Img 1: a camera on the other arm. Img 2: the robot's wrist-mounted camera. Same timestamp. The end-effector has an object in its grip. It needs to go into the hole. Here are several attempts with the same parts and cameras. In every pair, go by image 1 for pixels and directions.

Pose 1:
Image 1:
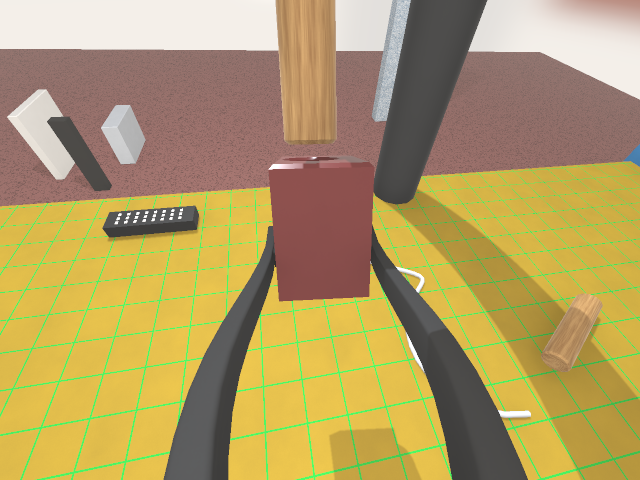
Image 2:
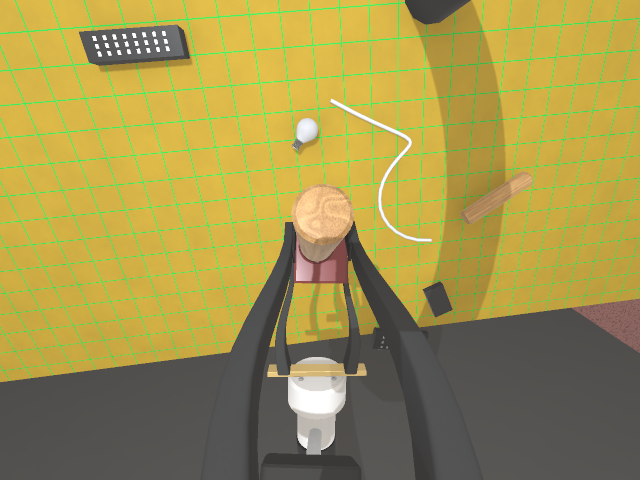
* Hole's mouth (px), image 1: (311, 158)

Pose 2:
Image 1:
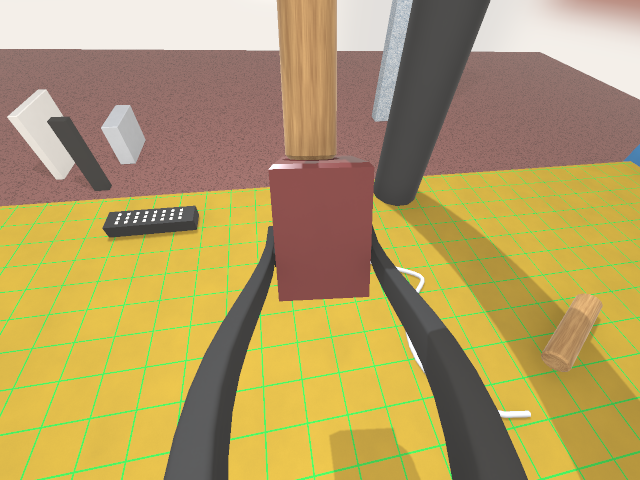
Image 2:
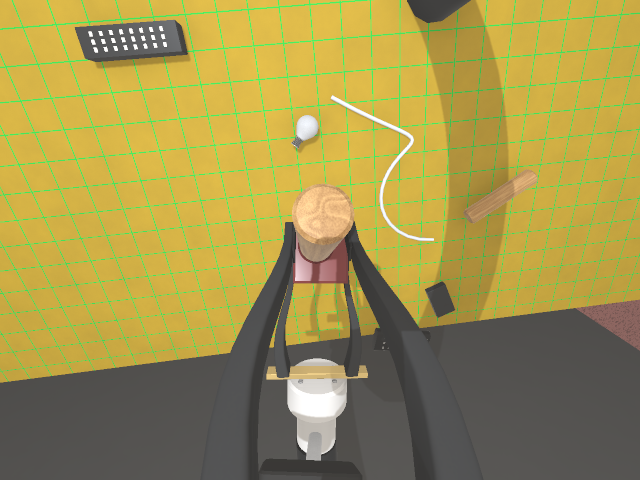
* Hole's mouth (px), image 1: (311, 158)

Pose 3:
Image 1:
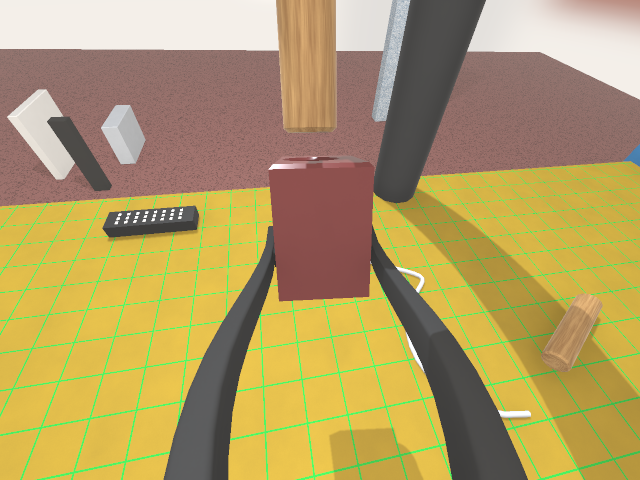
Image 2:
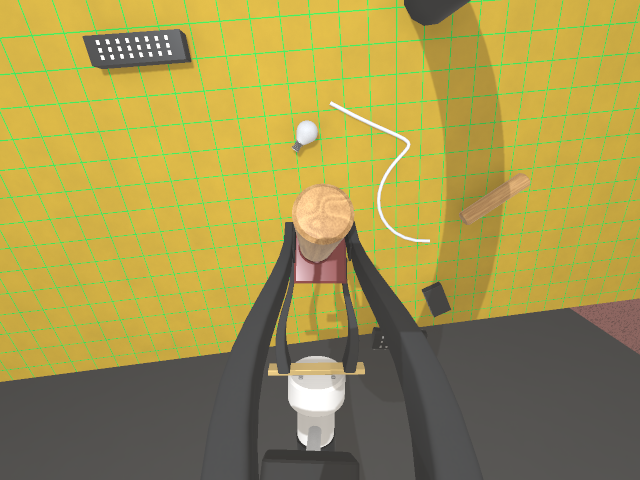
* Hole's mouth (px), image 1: (311, 158)

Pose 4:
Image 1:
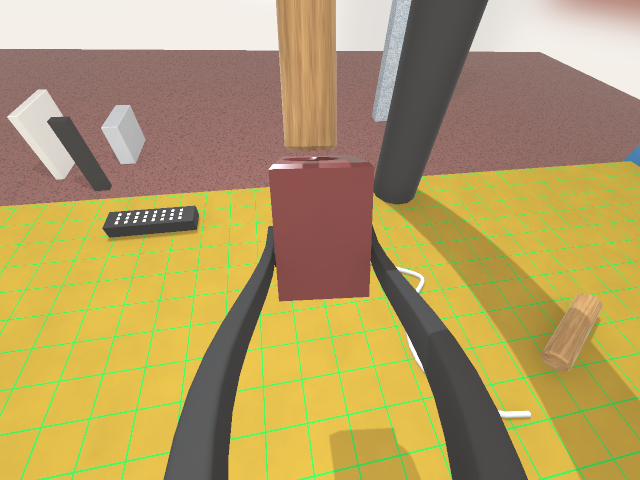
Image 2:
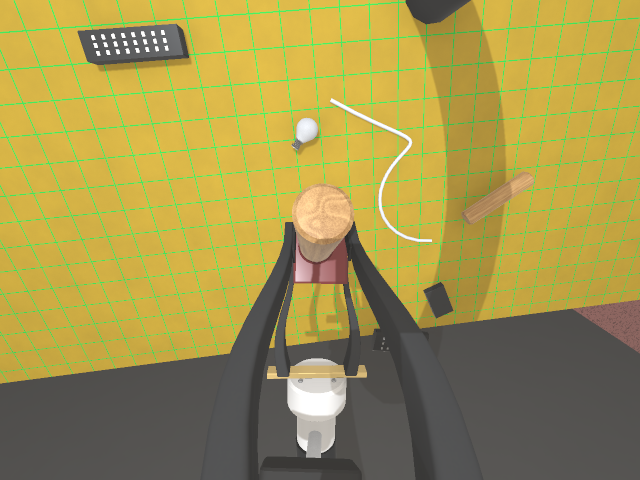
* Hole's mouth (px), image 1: (311, 158)
